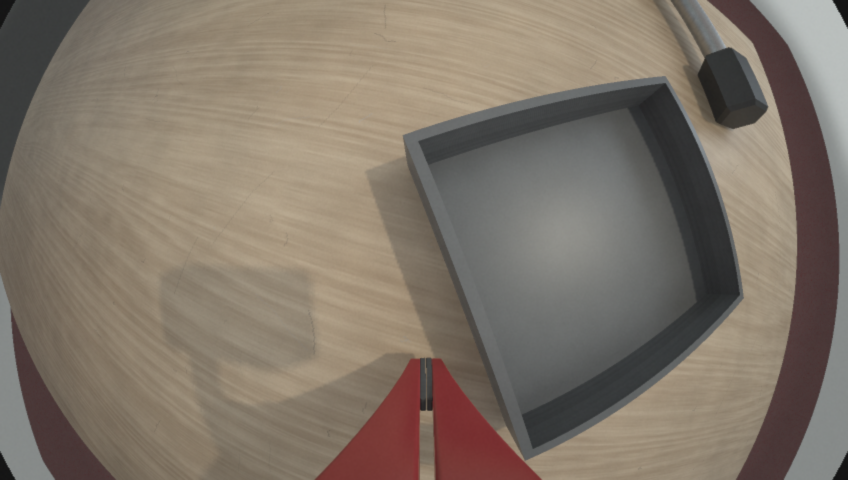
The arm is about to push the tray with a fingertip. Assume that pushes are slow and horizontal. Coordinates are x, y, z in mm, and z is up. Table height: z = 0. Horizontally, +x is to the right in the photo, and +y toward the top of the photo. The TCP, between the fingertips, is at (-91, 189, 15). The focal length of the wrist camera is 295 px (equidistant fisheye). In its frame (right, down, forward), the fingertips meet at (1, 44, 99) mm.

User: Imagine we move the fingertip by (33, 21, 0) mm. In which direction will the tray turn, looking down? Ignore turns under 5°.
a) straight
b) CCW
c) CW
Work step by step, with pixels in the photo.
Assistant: The push goes from (425, 363) to (517, 305).
In the photo, it goes mostly right.
The center of mass is at (609, 239). Projected to the push's height, it's at (617, 238).
The push's line passes through the center of mass.
Pushing right, through the center of mass, slides it with almost no turn.
Answer: a

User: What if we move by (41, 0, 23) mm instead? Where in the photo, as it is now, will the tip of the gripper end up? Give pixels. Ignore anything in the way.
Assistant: (560, 378)

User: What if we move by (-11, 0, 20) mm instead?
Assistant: (388, 384)

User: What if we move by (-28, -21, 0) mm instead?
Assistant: (351, 410)
